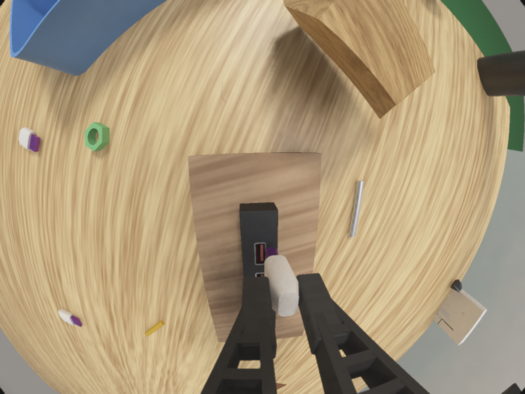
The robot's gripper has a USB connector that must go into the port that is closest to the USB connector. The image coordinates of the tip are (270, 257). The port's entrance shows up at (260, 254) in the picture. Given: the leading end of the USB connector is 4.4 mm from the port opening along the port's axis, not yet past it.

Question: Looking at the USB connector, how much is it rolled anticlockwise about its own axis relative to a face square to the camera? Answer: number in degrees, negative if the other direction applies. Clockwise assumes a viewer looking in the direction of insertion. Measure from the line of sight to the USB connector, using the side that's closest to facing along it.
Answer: -18

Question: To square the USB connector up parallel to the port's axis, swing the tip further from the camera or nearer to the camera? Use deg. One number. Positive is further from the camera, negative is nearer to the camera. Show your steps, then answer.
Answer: Tip at (270, 257)
30 mm back along its center line: (284, 295)
If it were straight, that would be at (281, 298)
The difference has a component of 1.6 px nearer to the camera
At about 1.86 px/mm, that's 1.6 / 1.86 = 0.9 mm
Its rear end leans asin(0.9 / 30) = 2° that way, so its tip points further from the camera
Answer: -2

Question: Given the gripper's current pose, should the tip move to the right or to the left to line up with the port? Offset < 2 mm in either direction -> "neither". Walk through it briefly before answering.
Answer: Tip at (270, 257), port at (260, 254)
Gap along the axis ≈ 4.4 mm
Pushed straight in, it lands at (269, 253)
Its miss has a component of 9.1 px to the right
Scale that way ≈ 1.93 px/mm
Offset = 9.1 / 1.93 = 4.7 mm
Answer: Left

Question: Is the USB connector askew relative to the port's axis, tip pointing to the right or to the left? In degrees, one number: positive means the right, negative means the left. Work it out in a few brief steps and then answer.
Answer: Tip at (270, 257)
30 mm back along its center line: (284, 295)
If it were straight, that would be at (281, 298)
The difference has a component of 4.1 px to the right
At about 2.69 px/mm, that's 4.1 / 2.69 = 1.5 mm
Its rear end leans asin(1.5 / 30) = 3° that way, so its tip points to the left
Answer: -3
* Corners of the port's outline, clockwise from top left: (255, 243), (264, 243), (265, 263), (256, 264)
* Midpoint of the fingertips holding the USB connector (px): (281, 284)
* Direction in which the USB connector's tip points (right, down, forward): [-0.14, -0.21, 0.97]
